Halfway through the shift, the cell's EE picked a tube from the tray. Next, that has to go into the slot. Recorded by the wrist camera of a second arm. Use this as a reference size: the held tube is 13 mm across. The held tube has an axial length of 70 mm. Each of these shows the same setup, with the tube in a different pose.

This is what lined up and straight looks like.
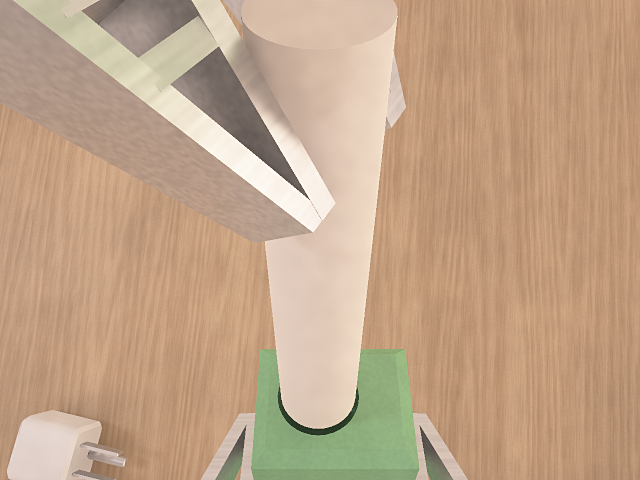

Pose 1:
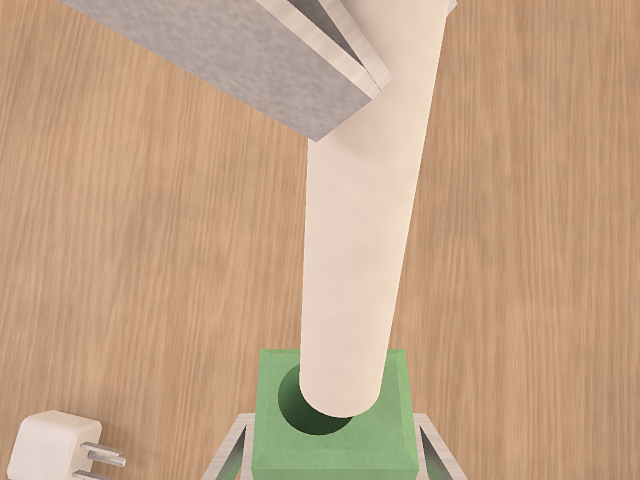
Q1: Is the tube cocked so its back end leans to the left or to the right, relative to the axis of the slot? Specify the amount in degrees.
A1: right, 2°
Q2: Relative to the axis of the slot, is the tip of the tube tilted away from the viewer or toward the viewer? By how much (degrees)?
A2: toward, 10°
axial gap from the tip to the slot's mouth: 8.6 mm

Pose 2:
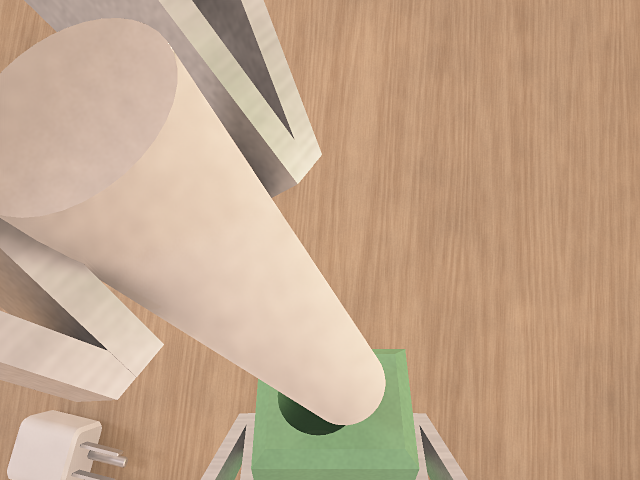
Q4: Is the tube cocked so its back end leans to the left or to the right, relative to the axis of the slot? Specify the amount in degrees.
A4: left, 14°
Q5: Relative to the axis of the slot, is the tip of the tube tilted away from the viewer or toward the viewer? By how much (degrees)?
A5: away, 16°
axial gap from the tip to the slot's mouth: 9.2 mm

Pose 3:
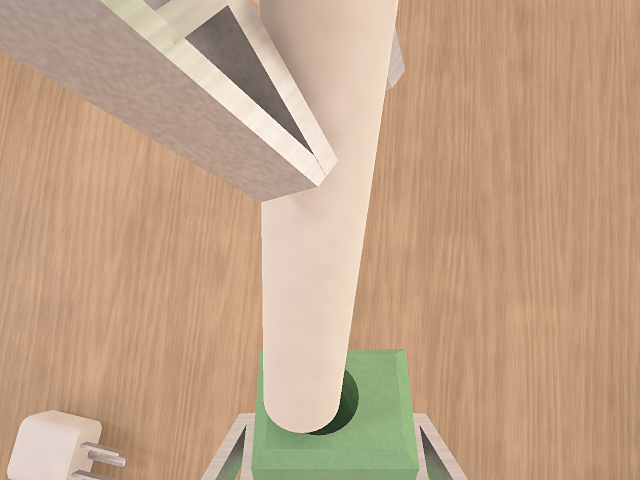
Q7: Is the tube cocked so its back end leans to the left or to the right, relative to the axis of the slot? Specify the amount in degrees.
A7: right, 3°
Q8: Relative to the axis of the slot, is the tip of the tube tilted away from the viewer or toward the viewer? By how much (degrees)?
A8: toward, 7°
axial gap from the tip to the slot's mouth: 1.6 mm

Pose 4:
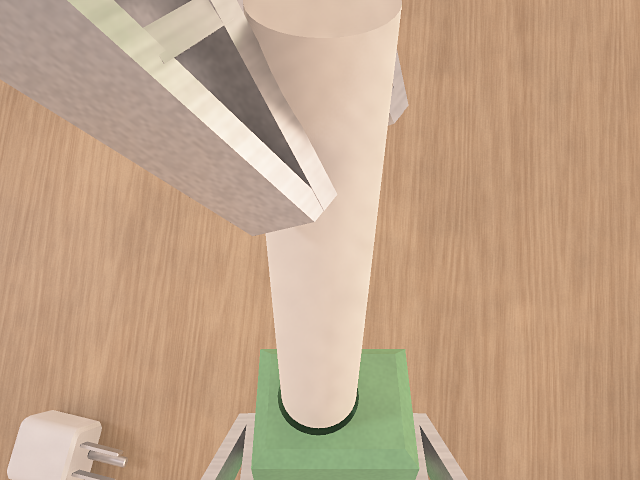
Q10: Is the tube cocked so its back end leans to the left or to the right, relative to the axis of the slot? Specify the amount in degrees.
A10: 0°
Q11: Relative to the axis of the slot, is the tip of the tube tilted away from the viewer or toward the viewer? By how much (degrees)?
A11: 0°
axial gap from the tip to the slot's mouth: 1.0 mm
